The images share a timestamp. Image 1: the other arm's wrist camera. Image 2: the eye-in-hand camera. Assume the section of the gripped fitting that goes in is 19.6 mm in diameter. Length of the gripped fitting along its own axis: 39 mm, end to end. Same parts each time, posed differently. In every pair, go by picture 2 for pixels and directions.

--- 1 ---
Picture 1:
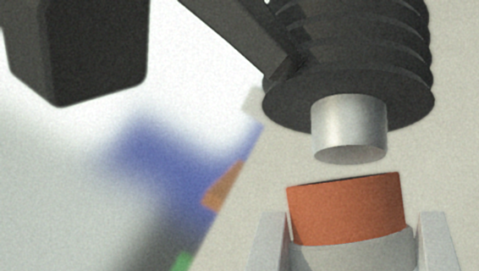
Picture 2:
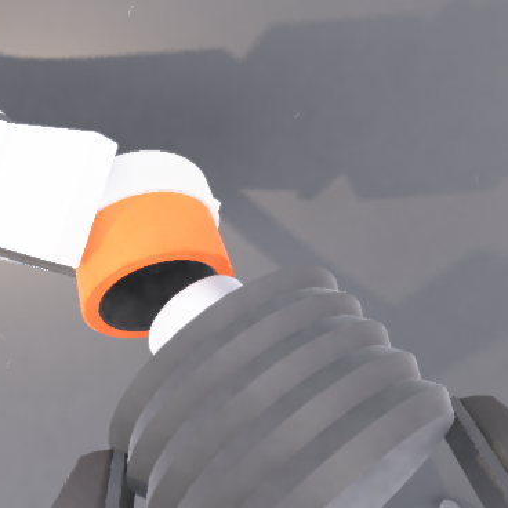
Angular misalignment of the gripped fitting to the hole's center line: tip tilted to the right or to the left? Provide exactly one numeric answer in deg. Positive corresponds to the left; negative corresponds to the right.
16
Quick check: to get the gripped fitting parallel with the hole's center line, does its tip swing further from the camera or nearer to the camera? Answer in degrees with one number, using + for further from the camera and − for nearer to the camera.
-3
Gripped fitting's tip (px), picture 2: (195, 314)
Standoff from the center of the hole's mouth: 5.4 mm

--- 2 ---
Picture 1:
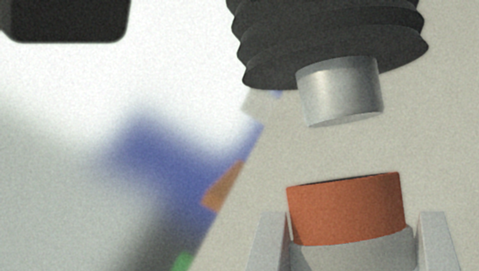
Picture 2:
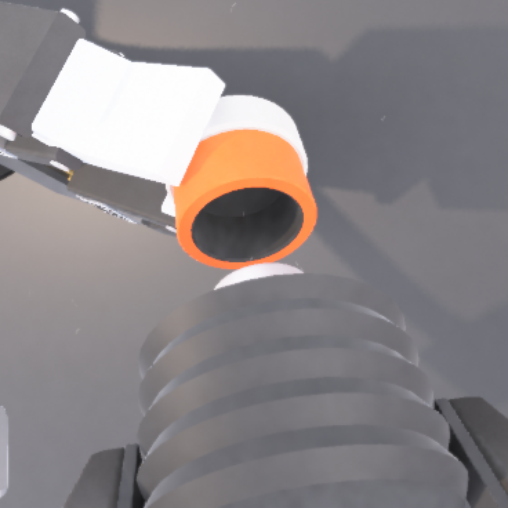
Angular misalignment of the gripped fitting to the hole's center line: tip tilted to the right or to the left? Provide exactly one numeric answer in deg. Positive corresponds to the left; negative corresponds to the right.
-1
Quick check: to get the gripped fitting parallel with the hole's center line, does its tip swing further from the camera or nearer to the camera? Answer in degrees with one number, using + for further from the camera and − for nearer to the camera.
-2
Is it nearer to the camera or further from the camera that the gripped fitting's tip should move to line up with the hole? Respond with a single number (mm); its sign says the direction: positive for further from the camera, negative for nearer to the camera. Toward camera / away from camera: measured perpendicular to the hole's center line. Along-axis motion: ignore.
-3.2
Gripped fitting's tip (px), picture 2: (261, 294)
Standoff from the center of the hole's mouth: 13.9 mm
